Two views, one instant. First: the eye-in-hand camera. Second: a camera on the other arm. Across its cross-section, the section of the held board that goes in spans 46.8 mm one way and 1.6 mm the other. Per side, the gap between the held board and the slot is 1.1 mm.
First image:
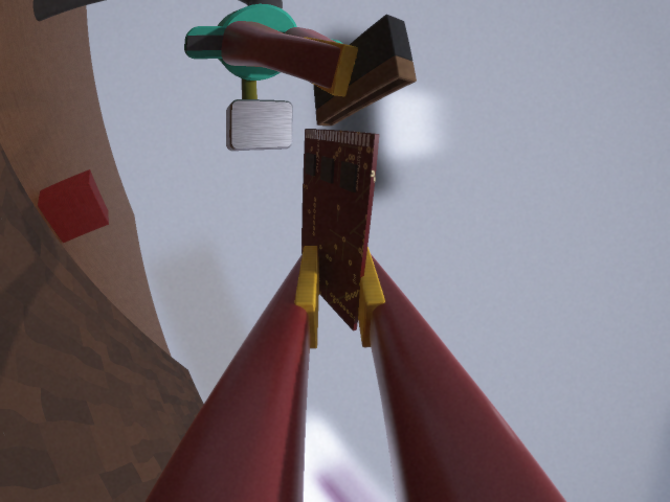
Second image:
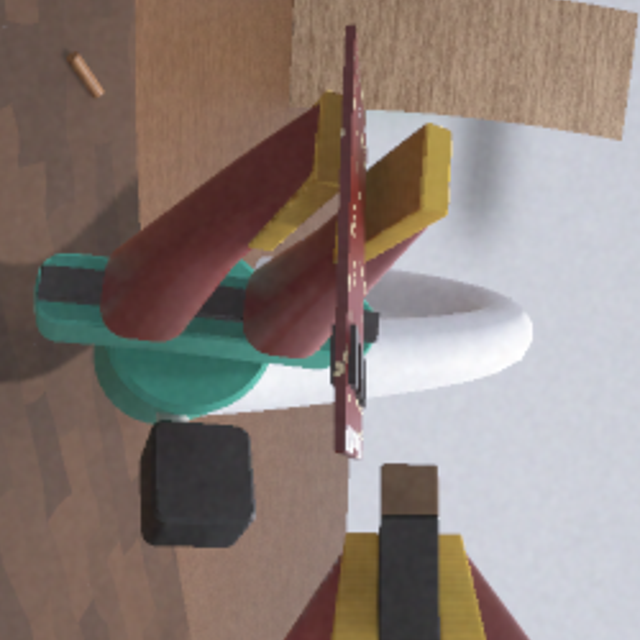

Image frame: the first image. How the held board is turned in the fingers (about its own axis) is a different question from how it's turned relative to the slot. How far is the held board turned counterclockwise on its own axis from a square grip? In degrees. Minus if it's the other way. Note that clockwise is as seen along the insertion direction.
-28

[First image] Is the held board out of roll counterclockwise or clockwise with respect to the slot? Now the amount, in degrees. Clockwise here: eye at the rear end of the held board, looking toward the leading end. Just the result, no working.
Clockwise, 1 deg

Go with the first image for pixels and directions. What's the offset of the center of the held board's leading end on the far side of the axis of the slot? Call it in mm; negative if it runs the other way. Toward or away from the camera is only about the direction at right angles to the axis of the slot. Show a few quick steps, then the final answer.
The first image: leading end at (334, 129), slot at (357, 106)
The second image: leading end at (350, 457), slot at (403, 513)
Let g be the gap along the axis, d the offset away from the first image's camera, and s the offset to the right in the first image
s ≈ -8.9 mm
In the first image it looks 7.6 mm out along the axis: 0.94 g + 0.34 d + 0.02 s = 7.6
In the second image it looks -9.0 mm across the axis (right is positive): 0.57 d + 0.82 s = -9.0
Solving: g = 9.4 mm, d = -3.0 mm
Answer: -3.0

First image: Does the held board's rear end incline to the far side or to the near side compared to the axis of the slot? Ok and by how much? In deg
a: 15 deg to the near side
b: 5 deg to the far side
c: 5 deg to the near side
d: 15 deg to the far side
d

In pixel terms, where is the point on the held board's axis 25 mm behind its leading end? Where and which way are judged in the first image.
(330, 198)

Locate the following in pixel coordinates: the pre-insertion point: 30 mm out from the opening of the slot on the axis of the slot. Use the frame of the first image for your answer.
(366, 186)

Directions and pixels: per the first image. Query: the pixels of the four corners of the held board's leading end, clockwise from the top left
(305, 128), (308, 128), (374, 133), (378, 133)

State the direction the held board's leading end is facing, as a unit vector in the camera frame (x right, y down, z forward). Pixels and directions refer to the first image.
[0.06, -0.90, -0.43]

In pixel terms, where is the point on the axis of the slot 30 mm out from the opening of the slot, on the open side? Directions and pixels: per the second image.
(403, 355)

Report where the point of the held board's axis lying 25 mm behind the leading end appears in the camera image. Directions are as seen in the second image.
(352, 312)

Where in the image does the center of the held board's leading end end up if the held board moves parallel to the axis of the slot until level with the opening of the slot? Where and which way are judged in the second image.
(349, 509)

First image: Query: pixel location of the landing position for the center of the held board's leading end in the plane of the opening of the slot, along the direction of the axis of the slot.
(332, 105)

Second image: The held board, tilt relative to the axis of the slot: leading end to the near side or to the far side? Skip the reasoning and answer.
Far side

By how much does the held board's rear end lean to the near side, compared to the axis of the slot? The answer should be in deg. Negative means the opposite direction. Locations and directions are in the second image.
+18
